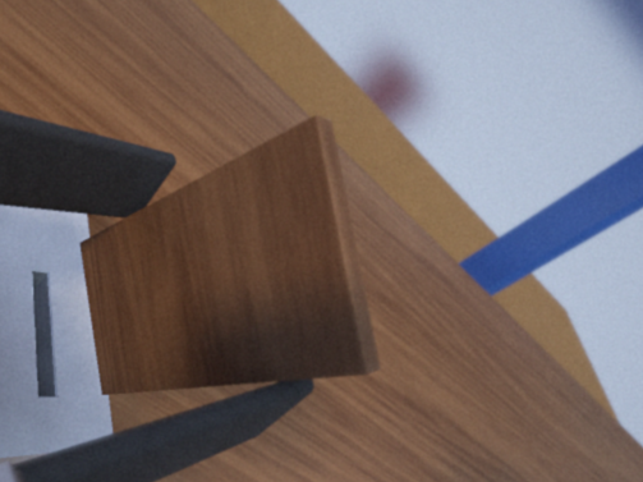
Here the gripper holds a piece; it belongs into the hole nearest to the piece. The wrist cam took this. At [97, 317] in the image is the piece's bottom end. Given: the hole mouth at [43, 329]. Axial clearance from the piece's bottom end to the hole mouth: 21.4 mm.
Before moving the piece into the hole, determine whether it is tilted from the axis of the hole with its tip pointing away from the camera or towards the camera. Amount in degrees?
Away, 17°

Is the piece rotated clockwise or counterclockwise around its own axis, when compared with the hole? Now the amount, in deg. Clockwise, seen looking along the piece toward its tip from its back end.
Counterclockwise, 12°

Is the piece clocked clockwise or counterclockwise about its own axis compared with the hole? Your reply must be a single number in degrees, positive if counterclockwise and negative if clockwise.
12

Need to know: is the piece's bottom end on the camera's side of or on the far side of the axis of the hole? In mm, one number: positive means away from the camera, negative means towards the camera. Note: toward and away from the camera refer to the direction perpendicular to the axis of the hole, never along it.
-3.4

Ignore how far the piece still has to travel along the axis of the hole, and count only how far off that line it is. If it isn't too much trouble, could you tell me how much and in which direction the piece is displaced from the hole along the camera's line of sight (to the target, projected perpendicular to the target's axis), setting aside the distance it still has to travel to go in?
3.4 mm toward the camera

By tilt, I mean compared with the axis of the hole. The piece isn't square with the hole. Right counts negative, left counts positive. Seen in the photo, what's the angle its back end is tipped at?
-13°

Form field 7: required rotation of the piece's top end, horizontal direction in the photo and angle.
Left, 13°

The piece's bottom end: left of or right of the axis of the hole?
Right

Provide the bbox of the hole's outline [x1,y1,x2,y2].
[32, 269, 56, 396]

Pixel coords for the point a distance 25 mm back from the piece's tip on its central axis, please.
[151, 300]

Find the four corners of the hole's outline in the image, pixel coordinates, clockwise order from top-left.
[32, 269], [47, 272], [56, 396], [38, 396]

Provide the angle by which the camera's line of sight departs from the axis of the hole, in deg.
35°

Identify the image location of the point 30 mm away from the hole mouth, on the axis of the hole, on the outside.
[93, 270]

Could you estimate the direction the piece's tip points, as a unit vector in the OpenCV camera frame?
[-0.75, 0.20, 0.63]

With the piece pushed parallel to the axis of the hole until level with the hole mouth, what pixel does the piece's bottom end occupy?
[61, 355]

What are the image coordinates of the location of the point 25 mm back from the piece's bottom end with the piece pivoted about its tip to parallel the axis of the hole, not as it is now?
[149, 263]

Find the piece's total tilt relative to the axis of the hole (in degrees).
21°
